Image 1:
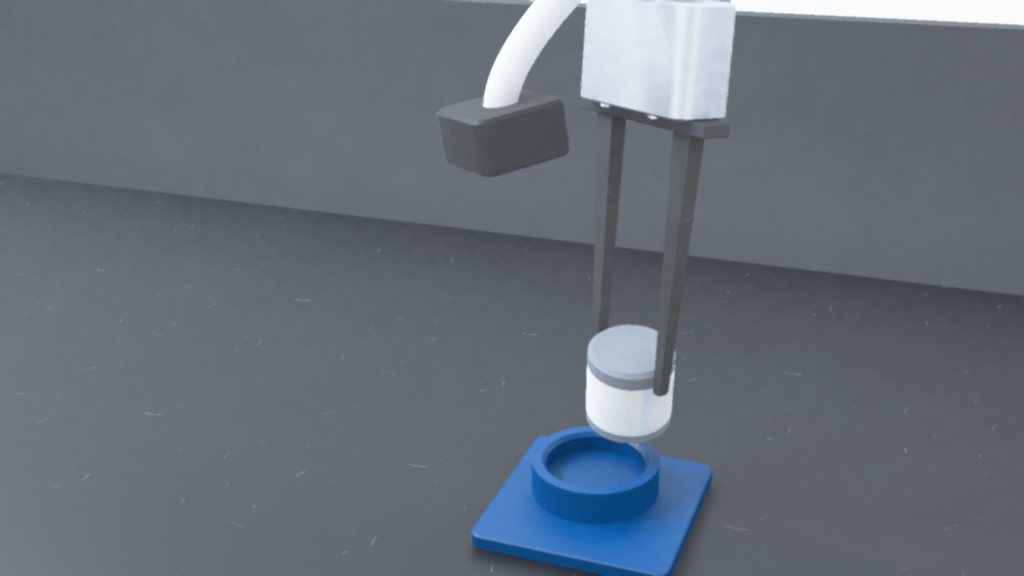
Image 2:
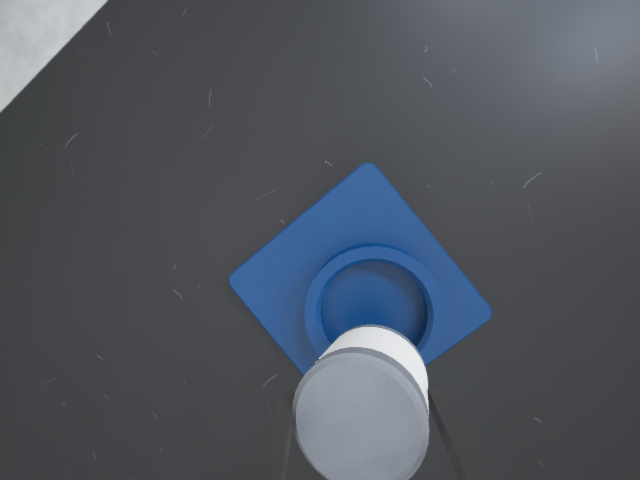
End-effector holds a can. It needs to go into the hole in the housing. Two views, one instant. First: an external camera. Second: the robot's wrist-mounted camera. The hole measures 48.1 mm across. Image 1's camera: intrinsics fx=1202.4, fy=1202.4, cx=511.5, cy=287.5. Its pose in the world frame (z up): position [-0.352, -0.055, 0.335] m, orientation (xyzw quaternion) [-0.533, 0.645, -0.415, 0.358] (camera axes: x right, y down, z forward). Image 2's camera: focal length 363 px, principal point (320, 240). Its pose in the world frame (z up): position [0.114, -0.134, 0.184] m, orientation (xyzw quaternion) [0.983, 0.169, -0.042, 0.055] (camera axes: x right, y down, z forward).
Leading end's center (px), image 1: (628, 417)
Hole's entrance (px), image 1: (595, 458)
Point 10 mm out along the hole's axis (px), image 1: (595, 440)
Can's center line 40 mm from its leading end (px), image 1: (631, 353)
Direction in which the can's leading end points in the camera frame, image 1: [0.02, 0.82, 0.58]
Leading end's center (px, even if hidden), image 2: (374, 374)
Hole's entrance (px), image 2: (373, 316)
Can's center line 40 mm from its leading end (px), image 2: (357, 421)
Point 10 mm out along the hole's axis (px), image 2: (374, 323)
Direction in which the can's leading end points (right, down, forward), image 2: [0.27, 0.01, 0.96]
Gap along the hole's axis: 17.1 mm
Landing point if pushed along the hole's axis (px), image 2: (372, 356)
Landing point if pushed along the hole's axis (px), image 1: (627, 448)
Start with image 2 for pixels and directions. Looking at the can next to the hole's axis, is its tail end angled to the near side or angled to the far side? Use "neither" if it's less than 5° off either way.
Near side
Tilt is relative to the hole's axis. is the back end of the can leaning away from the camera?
no
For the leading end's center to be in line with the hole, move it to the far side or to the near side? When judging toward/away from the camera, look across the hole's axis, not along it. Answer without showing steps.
Near side
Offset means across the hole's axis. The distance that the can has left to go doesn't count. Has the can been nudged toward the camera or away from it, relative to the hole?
Away from it
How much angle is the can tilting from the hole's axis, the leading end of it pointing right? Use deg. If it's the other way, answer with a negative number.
9
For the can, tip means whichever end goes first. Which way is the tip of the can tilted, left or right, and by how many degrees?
Right, 9 degrees
